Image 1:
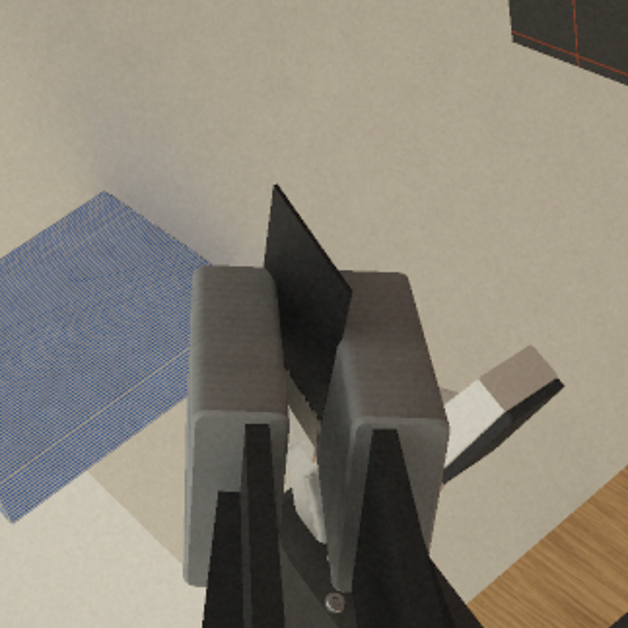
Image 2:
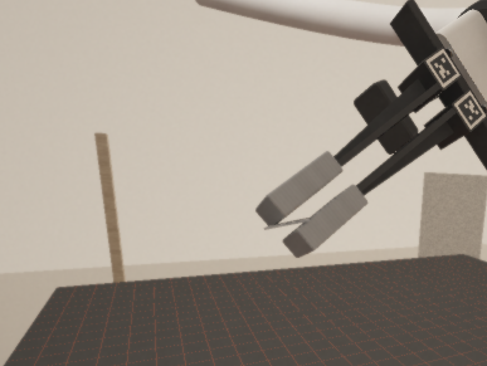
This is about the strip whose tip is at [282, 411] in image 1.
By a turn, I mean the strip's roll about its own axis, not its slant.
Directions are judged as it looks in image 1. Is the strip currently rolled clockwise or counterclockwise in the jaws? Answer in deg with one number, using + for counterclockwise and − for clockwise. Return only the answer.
27

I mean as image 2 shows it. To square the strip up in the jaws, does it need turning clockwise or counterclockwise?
Counterclockwise

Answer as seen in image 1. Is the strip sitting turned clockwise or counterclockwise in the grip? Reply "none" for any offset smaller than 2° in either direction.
Counterclockwise

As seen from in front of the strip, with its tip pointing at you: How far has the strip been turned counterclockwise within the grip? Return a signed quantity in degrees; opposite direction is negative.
-27

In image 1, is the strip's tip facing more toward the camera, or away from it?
Away
